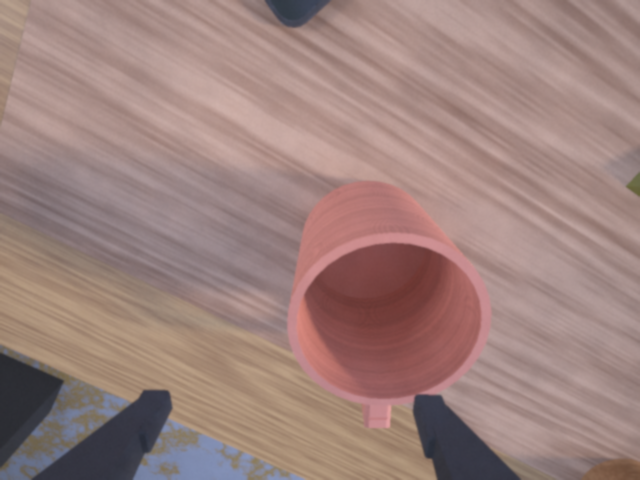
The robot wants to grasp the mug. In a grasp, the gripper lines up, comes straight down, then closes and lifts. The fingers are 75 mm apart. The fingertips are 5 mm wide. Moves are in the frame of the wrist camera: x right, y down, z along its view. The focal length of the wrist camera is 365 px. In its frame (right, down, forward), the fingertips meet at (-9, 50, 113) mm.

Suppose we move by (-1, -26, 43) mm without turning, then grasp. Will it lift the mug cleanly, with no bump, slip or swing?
Yes
